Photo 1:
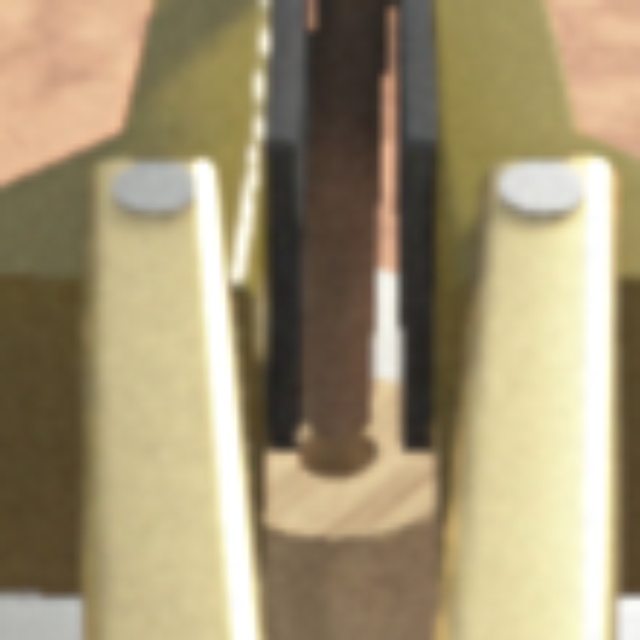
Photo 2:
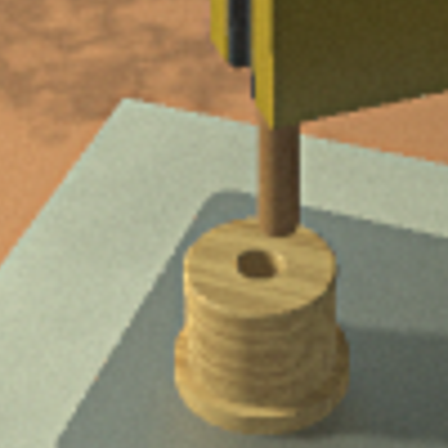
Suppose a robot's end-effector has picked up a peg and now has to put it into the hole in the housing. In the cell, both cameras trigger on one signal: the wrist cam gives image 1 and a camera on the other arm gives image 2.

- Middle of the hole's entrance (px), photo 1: [335, 451]
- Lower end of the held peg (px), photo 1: [336, 415]
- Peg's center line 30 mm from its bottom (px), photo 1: [348, 78]
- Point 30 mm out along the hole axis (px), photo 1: [334, 122]
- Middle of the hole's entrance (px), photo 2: [260, 264]
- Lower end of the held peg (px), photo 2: [278, 225]
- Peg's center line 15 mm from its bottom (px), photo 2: [279, 132]
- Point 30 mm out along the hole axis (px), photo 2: [256, 81]
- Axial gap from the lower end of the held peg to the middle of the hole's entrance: 0.0058 m
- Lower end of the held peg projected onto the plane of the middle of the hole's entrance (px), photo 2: [279, 258]
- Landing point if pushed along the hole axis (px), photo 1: [336, 475]
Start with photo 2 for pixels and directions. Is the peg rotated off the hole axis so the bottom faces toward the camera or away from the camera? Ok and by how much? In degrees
Toward, 2°
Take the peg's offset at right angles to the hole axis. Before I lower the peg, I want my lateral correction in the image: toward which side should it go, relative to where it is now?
The left.
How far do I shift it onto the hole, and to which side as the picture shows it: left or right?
2.6 mm to the left
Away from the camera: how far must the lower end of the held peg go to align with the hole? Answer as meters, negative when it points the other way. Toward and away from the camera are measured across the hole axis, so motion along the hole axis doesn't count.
-0.0011
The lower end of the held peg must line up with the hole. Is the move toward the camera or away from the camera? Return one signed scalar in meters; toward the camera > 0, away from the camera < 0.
0.0011
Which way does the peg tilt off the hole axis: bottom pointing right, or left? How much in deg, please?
Left, 1°
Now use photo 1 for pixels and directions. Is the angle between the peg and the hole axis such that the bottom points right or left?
Left
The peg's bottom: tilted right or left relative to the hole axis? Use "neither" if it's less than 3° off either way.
neither
